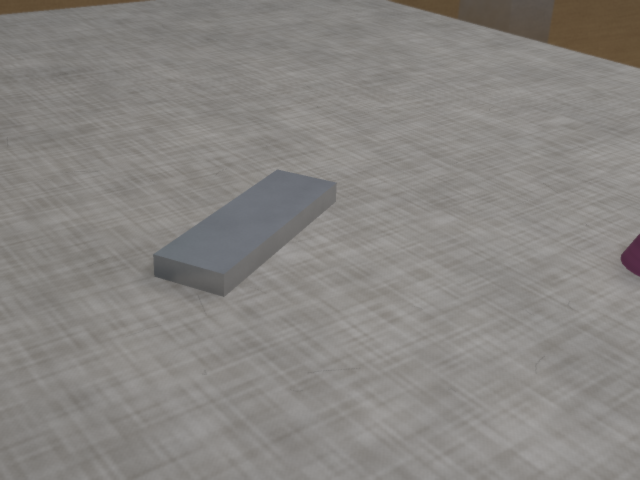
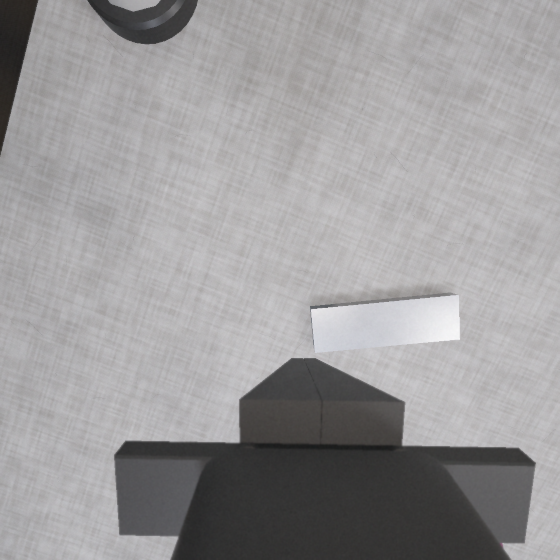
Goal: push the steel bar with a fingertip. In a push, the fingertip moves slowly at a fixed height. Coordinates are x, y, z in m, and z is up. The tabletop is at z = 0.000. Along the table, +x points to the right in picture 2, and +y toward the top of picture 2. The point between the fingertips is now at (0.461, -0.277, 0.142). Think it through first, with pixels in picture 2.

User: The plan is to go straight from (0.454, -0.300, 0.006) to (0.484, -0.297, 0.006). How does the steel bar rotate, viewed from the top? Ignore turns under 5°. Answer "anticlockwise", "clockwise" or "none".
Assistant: Center of mass: (383, 322)
Path: (285, 331) to (318, 328)
The line of the push goes through the center of mass.
That leaves almost no lever to turn it.
Answer: none
